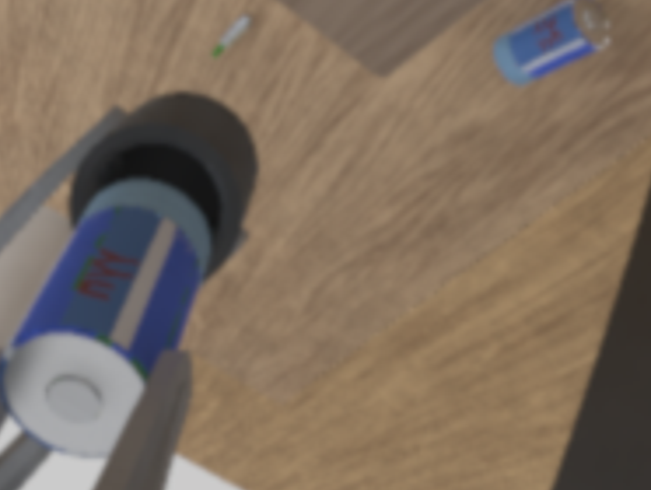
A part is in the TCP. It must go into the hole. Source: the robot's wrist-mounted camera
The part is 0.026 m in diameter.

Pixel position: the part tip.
[146, 239]

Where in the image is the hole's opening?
[154, 210]

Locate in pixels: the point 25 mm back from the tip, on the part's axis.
[114, 308]

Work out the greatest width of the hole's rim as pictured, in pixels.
134 px

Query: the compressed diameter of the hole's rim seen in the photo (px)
127 px

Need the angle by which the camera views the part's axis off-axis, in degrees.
32°

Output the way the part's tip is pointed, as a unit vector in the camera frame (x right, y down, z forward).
[0.03, -0.58, 0.82]

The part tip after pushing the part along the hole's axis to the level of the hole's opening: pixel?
[156, 221]

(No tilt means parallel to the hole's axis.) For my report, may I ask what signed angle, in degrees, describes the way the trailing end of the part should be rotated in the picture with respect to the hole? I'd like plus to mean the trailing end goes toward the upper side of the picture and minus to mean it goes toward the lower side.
+10°

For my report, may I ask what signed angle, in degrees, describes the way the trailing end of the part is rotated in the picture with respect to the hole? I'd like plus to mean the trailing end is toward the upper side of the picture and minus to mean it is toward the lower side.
-10°

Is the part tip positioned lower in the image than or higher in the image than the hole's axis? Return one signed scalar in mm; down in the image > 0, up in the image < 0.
2.3

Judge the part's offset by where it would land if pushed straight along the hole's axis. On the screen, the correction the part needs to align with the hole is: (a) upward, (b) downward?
(a) upward
